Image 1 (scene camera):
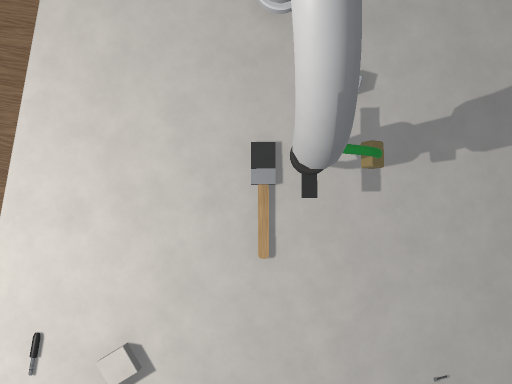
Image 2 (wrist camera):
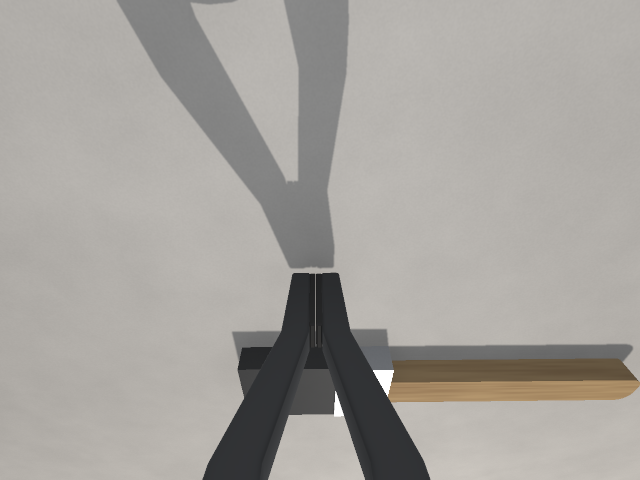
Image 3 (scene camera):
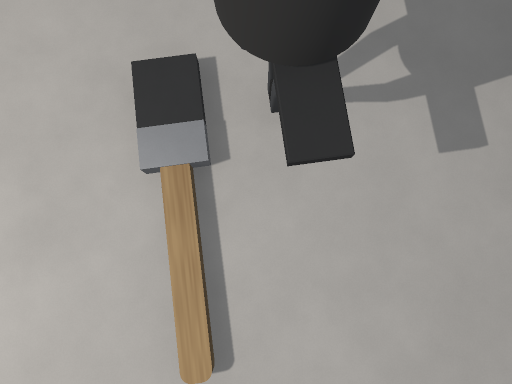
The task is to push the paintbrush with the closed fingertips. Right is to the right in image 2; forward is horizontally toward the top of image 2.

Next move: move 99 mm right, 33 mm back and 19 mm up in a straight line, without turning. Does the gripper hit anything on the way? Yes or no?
No
